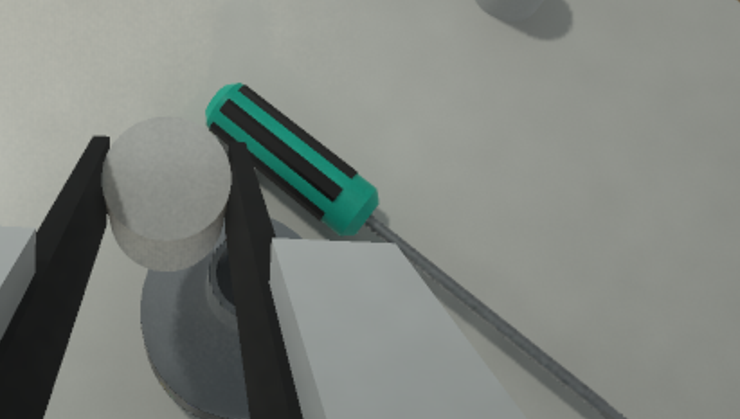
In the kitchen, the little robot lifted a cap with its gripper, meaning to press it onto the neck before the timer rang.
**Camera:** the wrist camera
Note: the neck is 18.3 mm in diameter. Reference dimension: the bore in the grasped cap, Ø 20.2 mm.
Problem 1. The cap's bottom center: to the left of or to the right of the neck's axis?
Left
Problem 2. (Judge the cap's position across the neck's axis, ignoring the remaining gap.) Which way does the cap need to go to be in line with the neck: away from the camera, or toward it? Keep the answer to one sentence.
It needs to go toward the camera.
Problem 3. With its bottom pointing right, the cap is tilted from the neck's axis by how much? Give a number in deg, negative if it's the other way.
0
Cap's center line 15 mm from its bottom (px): [166, 189]
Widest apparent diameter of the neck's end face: 89 px
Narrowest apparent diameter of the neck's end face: 84 px
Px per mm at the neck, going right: 4.7
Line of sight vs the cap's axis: 17 deg
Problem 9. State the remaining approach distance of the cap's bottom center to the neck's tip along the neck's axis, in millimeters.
Unclear when looking along the axis: probably 1 to 19 mm. A look from the side would settle it.
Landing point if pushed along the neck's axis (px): [167, 227]
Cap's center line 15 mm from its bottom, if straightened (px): [166, 189]
